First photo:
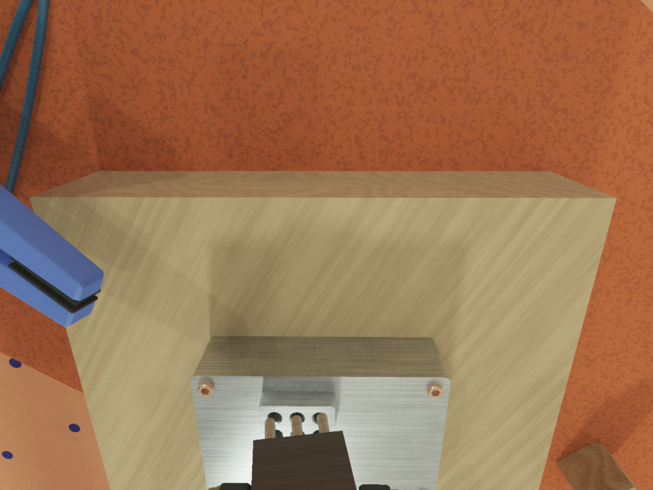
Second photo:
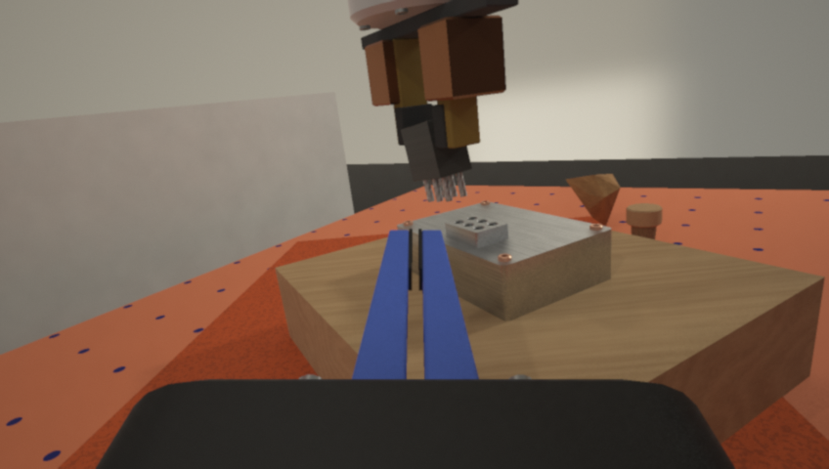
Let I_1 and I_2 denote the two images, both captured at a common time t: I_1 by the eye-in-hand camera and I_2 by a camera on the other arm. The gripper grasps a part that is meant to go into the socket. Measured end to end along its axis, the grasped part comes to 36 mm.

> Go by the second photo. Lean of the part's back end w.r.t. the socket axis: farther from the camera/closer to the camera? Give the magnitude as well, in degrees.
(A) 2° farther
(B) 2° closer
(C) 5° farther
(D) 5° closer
C
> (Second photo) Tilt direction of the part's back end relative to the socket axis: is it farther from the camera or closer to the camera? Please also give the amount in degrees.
Farther, 5°
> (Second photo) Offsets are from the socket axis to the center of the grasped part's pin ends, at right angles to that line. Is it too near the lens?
Yes
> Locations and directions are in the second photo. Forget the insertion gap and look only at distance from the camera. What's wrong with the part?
Too close to the camera.
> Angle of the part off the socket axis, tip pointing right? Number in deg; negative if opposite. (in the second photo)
8
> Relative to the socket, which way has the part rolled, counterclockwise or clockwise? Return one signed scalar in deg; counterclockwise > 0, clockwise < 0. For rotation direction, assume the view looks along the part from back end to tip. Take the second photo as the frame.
0
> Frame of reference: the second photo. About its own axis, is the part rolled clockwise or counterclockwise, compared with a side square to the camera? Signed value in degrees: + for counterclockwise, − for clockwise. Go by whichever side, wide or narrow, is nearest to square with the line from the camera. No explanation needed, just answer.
31
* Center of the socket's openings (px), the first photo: [297, 427]
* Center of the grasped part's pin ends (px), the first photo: [296, 429]
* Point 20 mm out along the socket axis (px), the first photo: [292, 477]
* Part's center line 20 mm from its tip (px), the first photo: [301, 485]
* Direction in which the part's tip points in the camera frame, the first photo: [-0.14, -0.31, 0.94]
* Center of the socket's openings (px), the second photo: [475, 222]
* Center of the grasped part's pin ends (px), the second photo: [447, 198]
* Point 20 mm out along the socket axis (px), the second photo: [472, 182]
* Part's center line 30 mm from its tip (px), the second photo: [432, 134]
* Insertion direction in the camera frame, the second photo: [0.11, 0.95, 0.29]
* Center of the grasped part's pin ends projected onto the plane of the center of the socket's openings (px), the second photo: [450, 229]
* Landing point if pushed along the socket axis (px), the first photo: [299, 396]
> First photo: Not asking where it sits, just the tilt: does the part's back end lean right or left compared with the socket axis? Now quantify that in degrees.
Right, 8°
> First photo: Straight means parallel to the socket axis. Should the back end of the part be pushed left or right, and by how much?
Left, 8°
